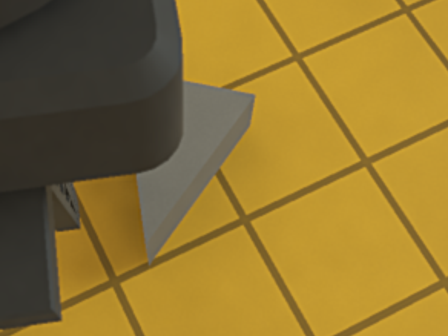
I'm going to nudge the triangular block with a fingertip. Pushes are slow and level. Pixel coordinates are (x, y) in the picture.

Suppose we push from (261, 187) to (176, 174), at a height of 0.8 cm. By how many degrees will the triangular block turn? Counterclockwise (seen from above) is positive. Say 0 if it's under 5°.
-17
